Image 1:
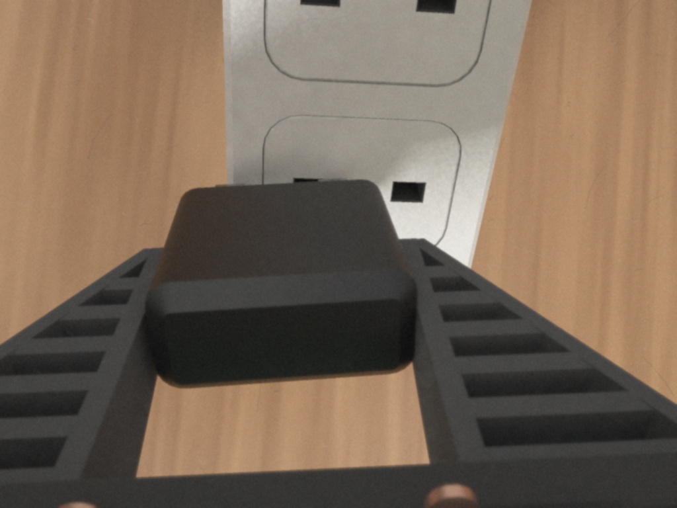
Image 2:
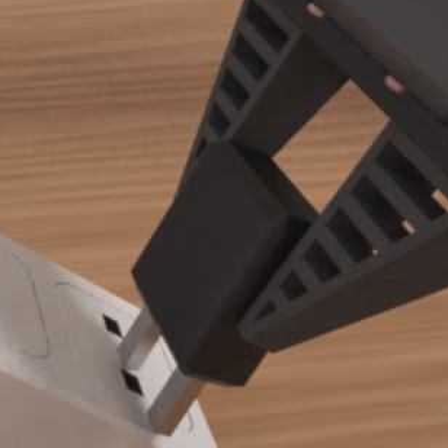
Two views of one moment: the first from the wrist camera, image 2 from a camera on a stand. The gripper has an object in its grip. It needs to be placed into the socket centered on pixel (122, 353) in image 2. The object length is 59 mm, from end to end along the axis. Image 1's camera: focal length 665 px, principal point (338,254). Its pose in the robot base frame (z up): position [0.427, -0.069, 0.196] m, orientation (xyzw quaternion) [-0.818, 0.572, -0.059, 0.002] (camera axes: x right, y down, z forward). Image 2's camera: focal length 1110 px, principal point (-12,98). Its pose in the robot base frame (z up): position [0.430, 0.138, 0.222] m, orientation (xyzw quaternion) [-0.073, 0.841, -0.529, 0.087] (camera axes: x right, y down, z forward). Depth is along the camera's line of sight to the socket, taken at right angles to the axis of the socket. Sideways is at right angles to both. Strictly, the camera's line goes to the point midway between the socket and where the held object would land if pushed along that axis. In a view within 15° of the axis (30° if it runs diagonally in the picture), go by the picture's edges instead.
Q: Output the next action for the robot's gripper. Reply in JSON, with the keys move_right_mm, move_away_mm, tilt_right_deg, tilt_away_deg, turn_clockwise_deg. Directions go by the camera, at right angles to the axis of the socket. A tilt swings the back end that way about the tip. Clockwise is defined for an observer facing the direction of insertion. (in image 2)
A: {"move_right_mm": -9.2, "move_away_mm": 14.5, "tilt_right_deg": 7, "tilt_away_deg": 4, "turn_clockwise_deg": 5}
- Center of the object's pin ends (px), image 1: (282,189)
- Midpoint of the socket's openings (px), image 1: (359,190)
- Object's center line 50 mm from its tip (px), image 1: (284,309)
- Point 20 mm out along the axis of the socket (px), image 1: (368,240)
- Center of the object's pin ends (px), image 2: (141,393)
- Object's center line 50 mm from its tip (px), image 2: (255,216)
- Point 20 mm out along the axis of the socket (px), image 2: (172,293)
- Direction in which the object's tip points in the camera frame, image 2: [-0.44, 0.84, 0.32]
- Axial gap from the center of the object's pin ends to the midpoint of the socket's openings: 1.9 mm
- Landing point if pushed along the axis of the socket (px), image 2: (136,398)
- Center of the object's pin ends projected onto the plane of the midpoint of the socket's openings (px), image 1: (282,185)

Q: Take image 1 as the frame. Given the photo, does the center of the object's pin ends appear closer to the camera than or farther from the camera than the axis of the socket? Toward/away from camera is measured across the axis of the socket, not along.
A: Closer
